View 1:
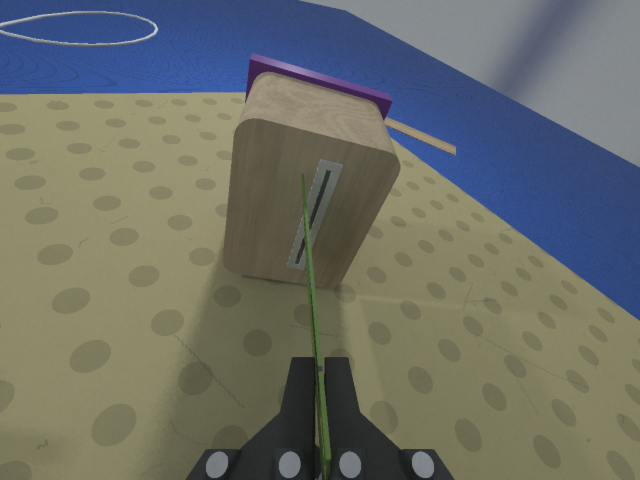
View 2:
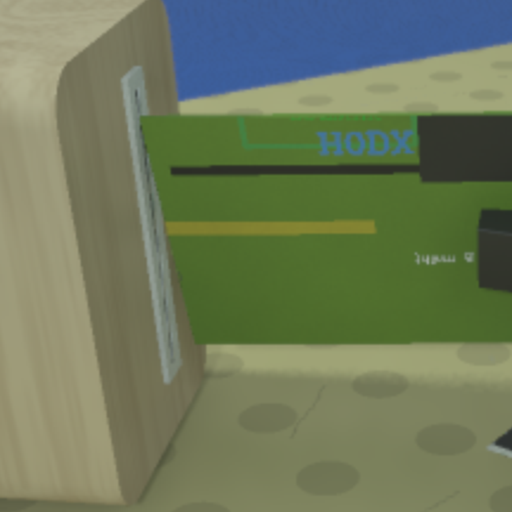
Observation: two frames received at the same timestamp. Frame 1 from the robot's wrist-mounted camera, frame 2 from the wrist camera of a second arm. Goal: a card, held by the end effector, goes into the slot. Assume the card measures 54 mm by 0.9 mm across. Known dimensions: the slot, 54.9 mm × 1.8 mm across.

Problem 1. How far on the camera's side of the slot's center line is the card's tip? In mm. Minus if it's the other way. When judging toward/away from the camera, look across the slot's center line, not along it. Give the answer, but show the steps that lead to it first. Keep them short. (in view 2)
View 2: tip at [169, 239], slot at [156, 233]
View 1: tip at [305, 228], slot at [310, 224]
Let g be the gap along the axis, d the offset away from view 2's camera, and s the offset downward in view 2
s ≈ 1.0 mm
In view 2 it looks 2.3 mm out along the axis: 0.95 g + 0.31 d = 2.3
In view 1 it looks -2.3 mm across the axis (right is positive): 0.79 d - 0.62 s = -2.3
Solving: g = 3.1 mm, d = -2.1 mm
Answer: 2.1
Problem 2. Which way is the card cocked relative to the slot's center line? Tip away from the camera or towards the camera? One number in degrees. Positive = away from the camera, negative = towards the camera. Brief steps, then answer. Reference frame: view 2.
If it were straight, the card would be seen about 72° from end-on
It's seen about 75° from end-on
Its back end leans 75 - 72 = 3° away from the camera, so its tip points towards the camera
Answer: -3
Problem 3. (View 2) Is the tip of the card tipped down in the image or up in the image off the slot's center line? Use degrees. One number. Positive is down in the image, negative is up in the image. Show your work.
Tip at [169, 239]
50 mm back along its center line: [431, 237]
If it were straight, that would be at [430, 249]
The difference has a component of 12.0 px up in the image
At about 5.4 px/mm, that's 12.0 / 5.4 = 2.2 mm
Its back end leans asin(2.2 / 50) = 3° that way, so its tip points down in the image
Answer: 3
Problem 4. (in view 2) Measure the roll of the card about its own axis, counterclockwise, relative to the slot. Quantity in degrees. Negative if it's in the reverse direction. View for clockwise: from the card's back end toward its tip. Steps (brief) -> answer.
Across its tip, its midline runs from [140, 123] to [193, 337]
Matched to the slot, that would run from [149, 106] to [187, 357]
So it's rolled about 16° counterclockwise
Answer: 16
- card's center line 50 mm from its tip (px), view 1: [314, 337]
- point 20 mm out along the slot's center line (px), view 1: [310, 259]
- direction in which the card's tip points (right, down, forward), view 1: [-0.09, -0.70, 0.71]
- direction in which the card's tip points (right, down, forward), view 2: [-1.00, 0.00, 0.05]
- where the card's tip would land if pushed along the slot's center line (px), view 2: [153, 238]
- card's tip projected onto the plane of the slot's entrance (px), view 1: [305, 223]
